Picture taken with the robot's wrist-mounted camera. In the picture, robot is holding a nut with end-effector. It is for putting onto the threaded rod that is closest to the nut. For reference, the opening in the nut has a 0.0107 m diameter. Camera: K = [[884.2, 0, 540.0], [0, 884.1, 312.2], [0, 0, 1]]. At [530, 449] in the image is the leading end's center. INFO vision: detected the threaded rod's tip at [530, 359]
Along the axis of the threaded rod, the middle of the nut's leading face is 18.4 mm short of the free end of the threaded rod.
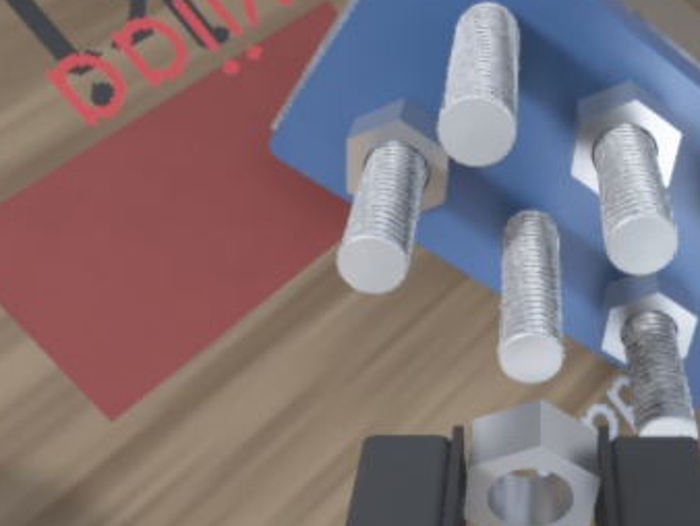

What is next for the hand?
It's lined up and straight, so slide it straight on.
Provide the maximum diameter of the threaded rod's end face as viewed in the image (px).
65 px
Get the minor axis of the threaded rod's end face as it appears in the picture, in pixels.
50 px
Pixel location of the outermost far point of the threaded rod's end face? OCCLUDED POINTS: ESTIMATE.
[530, 383]
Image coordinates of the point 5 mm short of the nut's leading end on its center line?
[530, 477]
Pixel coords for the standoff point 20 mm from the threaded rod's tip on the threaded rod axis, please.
[530, 457]
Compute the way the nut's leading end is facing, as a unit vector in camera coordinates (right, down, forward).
[-0.01, -0.59, 0.80]
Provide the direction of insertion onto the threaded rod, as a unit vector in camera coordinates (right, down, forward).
[-0.01, -0.59, 0.80]
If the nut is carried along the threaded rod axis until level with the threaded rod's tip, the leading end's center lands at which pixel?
[530, 360]
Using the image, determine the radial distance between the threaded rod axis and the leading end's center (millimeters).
0.1 mm
